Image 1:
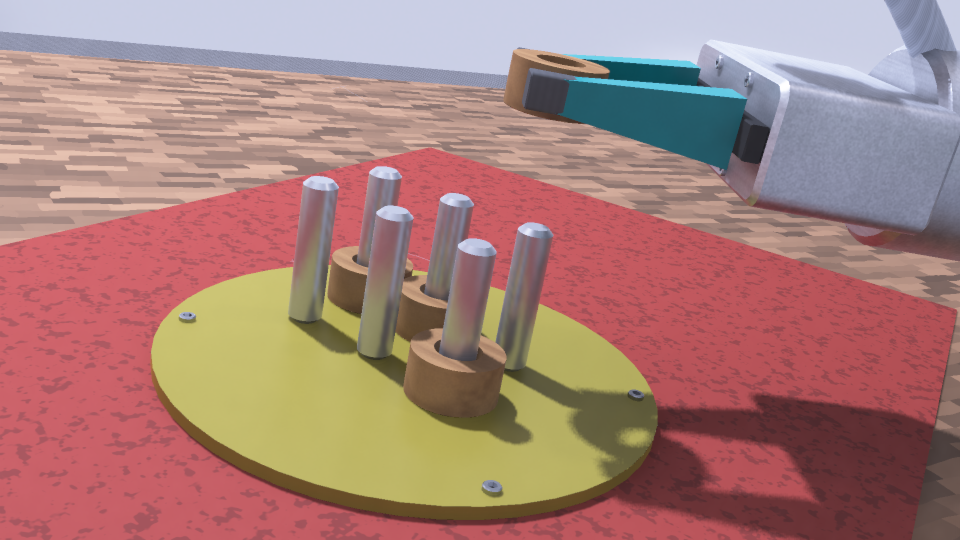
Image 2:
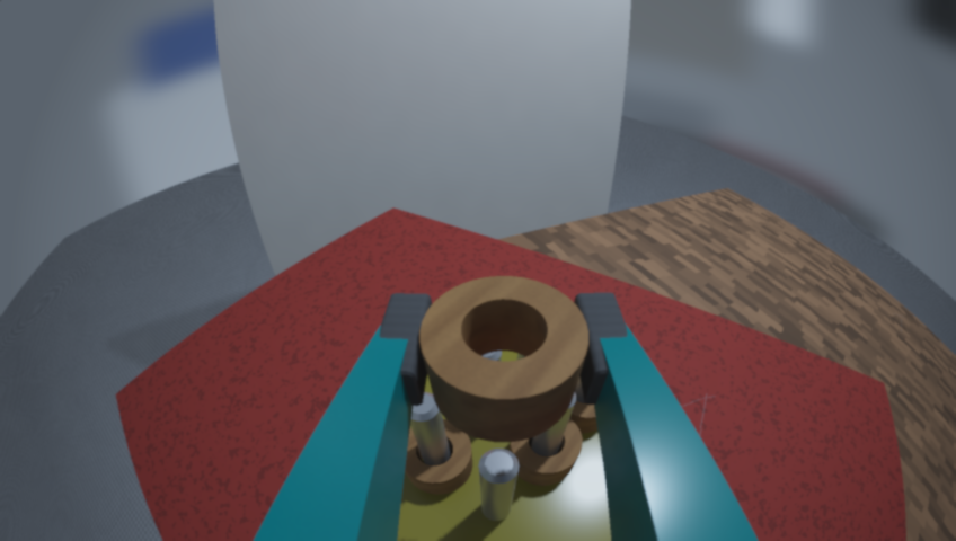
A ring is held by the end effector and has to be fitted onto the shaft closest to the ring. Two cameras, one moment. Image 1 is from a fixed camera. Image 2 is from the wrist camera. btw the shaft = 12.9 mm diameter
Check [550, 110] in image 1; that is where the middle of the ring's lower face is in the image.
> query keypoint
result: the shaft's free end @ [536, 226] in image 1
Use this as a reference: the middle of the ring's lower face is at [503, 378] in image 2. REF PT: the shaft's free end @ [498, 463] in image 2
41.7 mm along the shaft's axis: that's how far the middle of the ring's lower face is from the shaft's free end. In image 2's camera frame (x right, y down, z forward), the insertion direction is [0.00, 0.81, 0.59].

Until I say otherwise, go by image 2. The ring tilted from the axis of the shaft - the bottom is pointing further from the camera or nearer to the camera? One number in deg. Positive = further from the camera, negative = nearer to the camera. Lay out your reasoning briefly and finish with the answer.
If it were straight, the ring would be seen about 37° from end-on
It's seen about 36° from end-on
Its tail end leans 37 - 36 = 1° nearer to the camera, so its bottom points further from the camera
Answer: 1
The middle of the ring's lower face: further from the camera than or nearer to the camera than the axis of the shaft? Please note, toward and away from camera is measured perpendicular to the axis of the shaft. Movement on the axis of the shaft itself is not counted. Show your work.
Image 2: bottom at [503, 378], shaft at [498, 463]
Image 1: bottom at [550, 110], shaft at [536, 226]
Let g be the gap along the axis, d the offset away from image 2's camera, and s the offset to the right in image 2
s ≈ -0.1 mm
In image 2 it looks 19.5 mm out along the axis: 0.39 g + 0.92 d = 19.5
In image 1 it looks 39.8 mm out along the axis: 0.96 g - 0.03 d + 0.29 s = 39.8
Solving: g = 41.6 mm, d = 3.6 mm
Answer: Further
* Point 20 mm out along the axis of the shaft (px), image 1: [547, 172]
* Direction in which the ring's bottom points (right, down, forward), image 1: [-0.19, 0.92, 0.34]
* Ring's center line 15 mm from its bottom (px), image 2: [504, 334]
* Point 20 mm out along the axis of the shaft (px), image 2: [500, 435]
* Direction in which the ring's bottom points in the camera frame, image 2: [0.01, 0.80, 0.61]
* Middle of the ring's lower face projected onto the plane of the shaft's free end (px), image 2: [499, 454]
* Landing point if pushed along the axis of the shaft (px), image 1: [527, 225]
